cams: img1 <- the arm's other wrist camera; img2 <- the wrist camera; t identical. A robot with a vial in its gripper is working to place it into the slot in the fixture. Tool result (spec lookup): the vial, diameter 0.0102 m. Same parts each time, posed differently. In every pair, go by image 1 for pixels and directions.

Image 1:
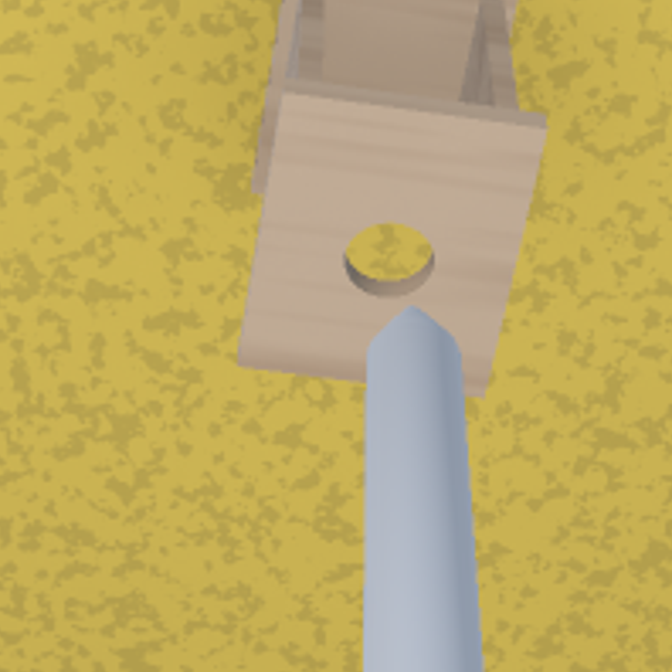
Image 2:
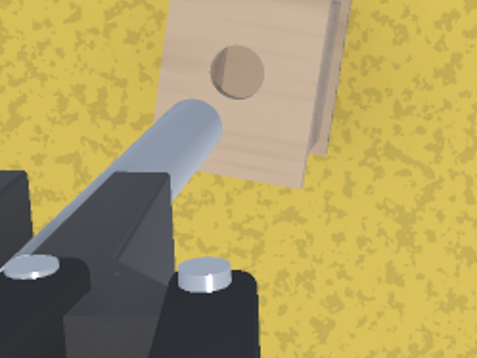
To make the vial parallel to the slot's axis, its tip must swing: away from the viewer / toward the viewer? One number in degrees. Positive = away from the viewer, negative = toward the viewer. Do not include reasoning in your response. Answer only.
-6
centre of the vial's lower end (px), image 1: (412, 316)
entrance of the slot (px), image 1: (389, 260)
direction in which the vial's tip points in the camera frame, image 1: [0.00, -0.33, 0.94]

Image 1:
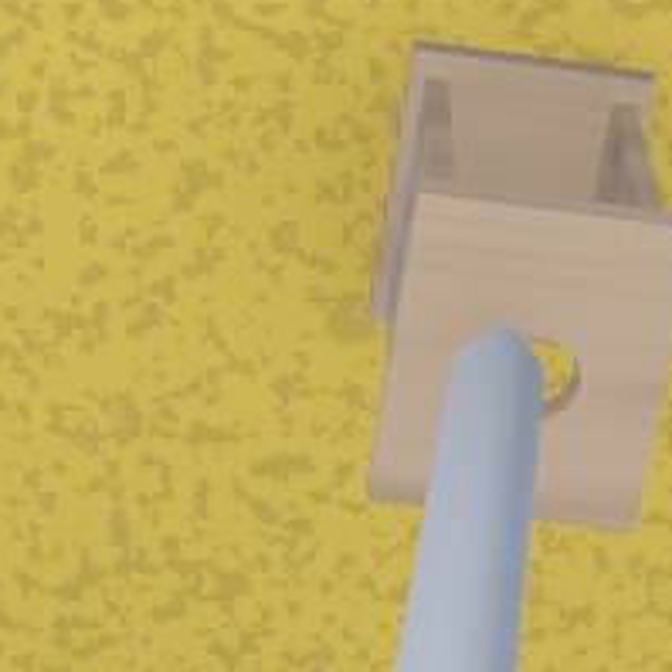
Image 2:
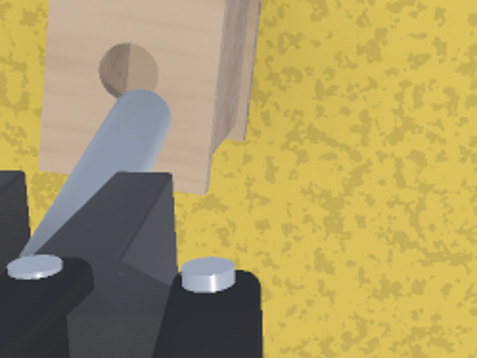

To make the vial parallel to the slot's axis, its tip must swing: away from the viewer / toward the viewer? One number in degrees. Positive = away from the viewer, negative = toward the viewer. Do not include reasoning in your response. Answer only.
-3
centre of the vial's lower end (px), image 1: (503, 335)
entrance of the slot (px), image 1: (531, 378)
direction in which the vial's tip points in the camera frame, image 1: [0.13, -0.30, 0.95]
